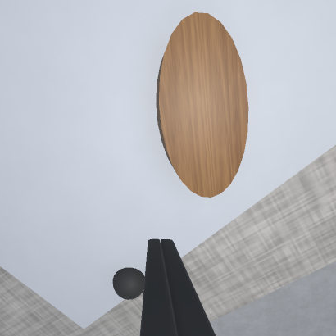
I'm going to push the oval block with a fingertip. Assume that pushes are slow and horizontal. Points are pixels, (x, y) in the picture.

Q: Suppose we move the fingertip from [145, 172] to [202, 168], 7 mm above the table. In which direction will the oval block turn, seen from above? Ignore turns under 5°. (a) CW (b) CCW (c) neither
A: b

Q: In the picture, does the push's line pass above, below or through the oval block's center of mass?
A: Below it

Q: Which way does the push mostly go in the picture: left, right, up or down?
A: right
